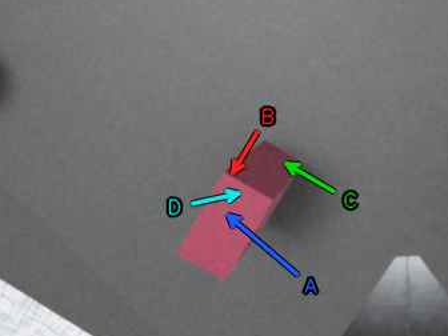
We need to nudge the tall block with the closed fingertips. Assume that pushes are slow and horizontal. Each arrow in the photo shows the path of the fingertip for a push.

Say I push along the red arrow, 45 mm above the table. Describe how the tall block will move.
It slides, and turns counterclockwise by about 20° (seen from above).
